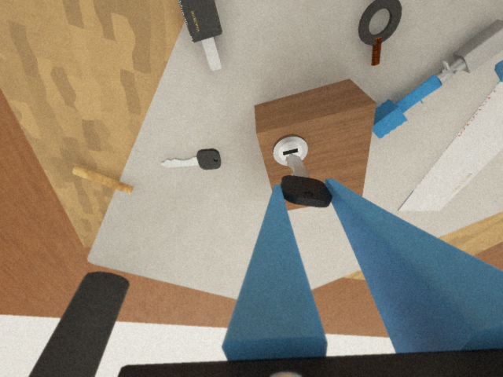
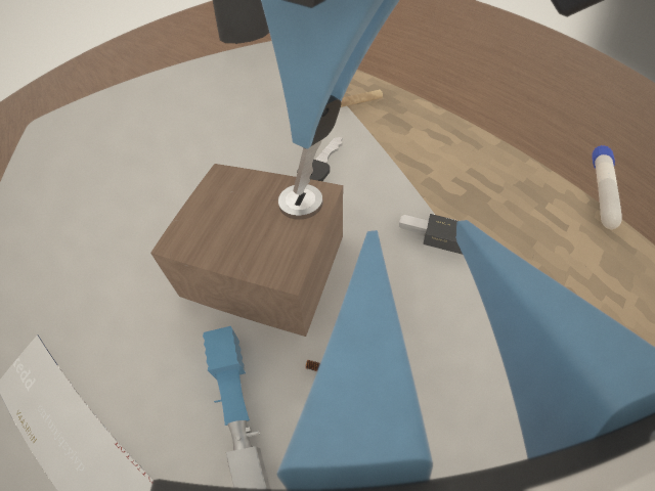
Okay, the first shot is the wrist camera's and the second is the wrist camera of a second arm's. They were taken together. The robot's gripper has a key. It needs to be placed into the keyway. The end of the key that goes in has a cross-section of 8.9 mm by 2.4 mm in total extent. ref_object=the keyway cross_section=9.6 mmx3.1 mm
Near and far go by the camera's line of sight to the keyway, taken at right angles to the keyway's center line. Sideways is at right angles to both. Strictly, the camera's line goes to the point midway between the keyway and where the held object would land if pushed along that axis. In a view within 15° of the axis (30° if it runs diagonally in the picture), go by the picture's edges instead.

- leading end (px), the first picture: (291, 155)
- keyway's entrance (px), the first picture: (290, 151)
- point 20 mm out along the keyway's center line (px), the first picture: (295, 171)
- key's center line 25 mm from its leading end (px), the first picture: (297, 172)
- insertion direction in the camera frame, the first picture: [-0.01, -0.70, 0.71]
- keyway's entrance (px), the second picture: (300, 198)
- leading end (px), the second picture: (300, 192)
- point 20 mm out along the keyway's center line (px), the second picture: (296, 167)
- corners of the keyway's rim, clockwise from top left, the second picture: (300, 191), (306, 193), (299, 206), (293, 205)
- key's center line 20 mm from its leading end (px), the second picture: (307, 163)
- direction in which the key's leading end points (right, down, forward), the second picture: [-0.22, 0.53, 0.82]
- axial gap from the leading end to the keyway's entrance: 5 mm
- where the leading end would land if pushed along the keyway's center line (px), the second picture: (300, 199)
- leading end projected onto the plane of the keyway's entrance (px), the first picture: (290, 151)

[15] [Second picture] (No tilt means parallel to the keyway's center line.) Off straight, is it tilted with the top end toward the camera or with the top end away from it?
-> Top toward

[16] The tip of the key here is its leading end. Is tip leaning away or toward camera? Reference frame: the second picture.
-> away

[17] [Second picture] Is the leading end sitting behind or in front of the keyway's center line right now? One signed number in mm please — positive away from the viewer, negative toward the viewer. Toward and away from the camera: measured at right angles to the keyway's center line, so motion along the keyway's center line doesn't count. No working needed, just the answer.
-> 0

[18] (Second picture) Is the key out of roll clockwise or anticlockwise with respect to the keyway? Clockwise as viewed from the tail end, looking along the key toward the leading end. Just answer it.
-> clockwise

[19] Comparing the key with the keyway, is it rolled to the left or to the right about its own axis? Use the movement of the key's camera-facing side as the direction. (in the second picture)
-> left

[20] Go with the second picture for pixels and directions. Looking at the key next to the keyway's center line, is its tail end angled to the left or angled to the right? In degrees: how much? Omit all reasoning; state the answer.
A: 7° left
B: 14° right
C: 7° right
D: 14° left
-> B

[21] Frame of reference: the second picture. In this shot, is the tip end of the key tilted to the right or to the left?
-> It's tilted to the left.

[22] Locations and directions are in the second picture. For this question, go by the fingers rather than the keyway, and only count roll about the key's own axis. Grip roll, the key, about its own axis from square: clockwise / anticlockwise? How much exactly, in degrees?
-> 16° clockwise
